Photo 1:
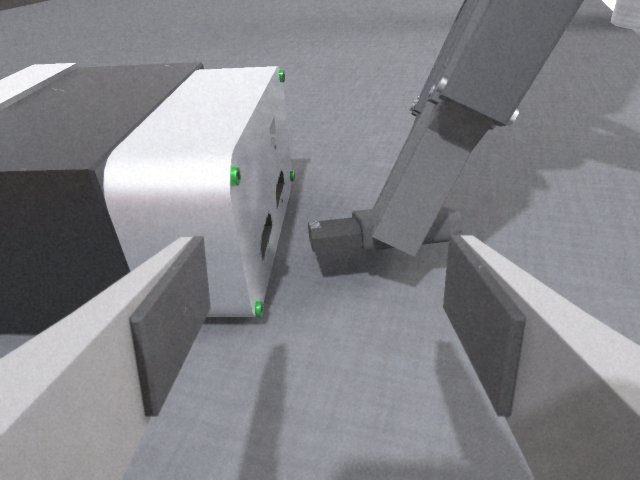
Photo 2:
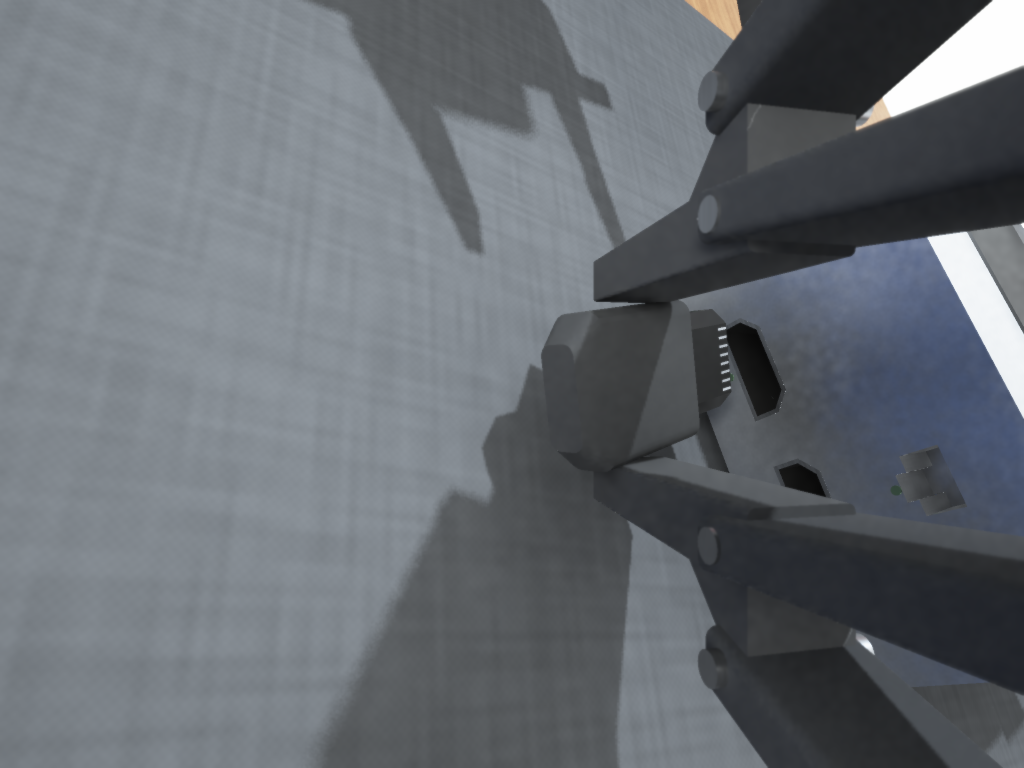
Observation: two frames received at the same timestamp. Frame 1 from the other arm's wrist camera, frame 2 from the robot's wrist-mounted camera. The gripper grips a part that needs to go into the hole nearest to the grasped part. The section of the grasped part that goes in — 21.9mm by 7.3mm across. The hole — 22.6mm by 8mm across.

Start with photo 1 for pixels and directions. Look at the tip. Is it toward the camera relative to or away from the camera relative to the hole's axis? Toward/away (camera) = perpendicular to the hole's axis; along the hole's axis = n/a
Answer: toward

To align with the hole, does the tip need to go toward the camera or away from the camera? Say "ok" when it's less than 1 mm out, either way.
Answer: away

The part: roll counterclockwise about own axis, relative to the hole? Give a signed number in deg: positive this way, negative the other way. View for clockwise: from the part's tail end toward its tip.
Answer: -23

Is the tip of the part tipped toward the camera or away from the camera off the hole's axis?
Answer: toward

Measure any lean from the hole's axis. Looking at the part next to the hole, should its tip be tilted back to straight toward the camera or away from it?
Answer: Its tip should be tilted back away from the camera.

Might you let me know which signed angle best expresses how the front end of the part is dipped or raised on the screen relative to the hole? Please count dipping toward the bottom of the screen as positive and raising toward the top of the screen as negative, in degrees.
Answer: +6°

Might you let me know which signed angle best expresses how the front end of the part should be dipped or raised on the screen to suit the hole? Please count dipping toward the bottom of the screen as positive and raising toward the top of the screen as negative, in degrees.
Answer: -6°
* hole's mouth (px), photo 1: (266, 233)
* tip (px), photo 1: (309, 235)
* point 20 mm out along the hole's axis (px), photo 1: (321, 232)
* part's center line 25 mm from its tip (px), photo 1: (378, 227)
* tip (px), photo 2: (713, 357)
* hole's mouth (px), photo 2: (754, 366)
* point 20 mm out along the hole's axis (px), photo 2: (706, 364)
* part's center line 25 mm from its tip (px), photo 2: (651, 374)
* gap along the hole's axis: 16.1 mm
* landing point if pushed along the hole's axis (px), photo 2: (751, 359)
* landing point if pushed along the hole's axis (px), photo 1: (265, 236)
